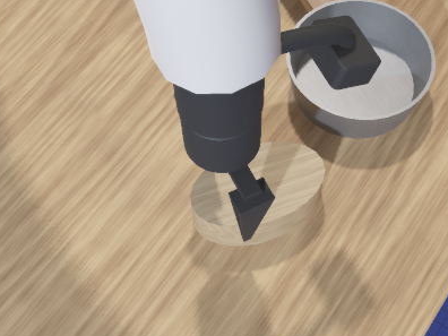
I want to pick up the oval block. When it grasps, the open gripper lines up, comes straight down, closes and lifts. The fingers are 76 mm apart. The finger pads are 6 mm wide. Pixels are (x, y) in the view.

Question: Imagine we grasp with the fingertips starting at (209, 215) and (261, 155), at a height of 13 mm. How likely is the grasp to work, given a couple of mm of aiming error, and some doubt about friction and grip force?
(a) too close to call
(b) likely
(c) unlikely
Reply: c
